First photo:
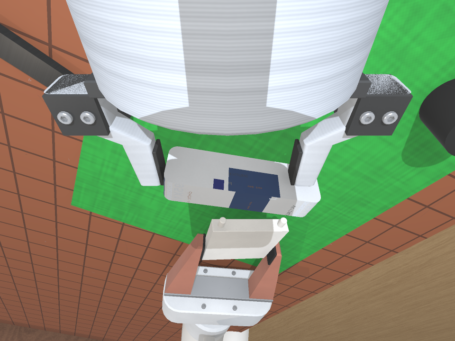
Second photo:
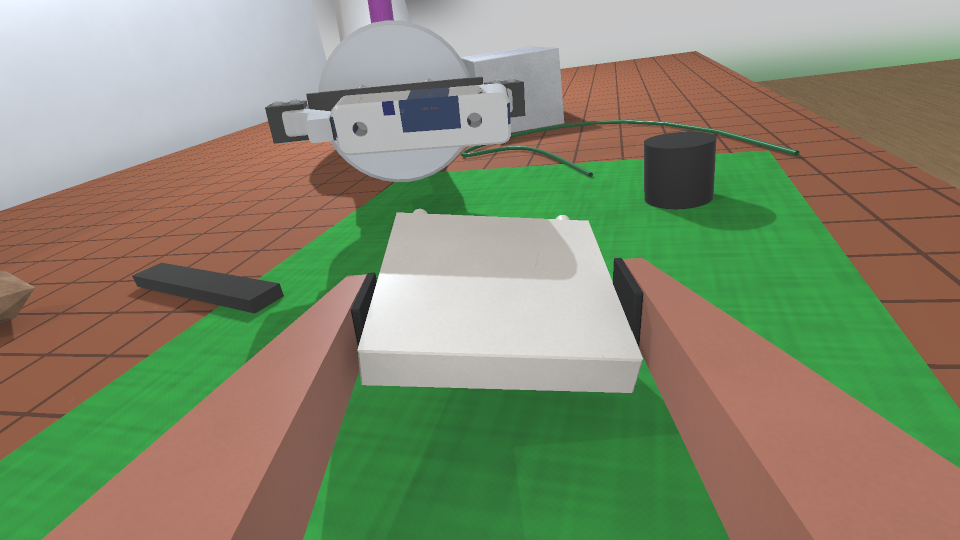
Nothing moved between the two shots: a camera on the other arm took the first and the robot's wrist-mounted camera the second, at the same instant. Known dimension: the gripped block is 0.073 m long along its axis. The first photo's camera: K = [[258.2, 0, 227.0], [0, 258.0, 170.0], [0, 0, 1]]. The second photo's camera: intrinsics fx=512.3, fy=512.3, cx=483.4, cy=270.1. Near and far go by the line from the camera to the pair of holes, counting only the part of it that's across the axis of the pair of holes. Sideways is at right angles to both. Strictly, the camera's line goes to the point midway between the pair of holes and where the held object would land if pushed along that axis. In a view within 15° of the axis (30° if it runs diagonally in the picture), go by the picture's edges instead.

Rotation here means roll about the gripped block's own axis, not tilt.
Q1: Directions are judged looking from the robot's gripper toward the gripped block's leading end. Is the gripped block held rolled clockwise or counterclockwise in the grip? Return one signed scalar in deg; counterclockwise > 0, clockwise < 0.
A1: -6.7
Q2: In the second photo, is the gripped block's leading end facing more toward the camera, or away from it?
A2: Away
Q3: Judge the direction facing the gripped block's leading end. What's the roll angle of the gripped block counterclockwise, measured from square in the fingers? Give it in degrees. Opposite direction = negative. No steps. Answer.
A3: 6.7
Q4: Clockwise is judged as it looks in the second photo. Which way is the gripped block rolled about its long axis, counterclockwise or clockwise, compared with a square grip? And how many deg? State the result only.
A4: Clockwise, 6.7 degrees
